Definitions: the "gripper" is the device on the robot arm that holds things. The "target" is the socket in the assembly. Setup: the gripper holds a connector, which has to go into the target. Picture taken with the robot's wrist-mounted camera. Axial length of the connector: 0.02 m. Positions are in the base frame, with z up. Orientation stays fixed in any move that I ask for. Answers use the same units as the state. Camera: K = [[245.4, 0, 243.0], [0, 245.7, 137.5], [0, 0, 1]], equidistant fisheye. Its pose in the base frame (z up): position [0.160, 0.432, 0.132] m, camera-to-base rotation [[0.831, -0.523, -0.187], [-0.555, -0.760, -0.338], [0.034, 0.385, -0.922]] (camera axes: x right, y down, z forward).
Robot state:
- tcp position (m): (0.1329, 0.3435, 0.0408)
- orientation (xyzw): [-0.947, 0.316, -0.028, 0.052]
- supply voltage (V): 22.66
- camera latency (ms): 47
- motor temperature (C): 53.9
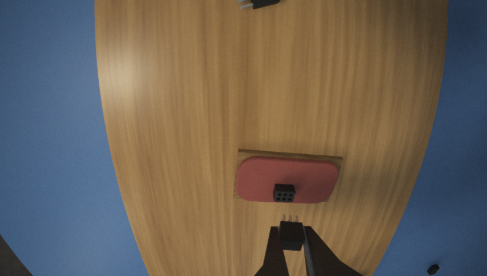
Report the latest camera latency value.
47 ms
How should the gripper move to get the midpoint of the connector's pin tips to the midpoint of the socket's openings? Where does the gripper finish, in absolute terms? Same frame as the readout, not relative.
(0.1337, 0.3439, 0.0224)
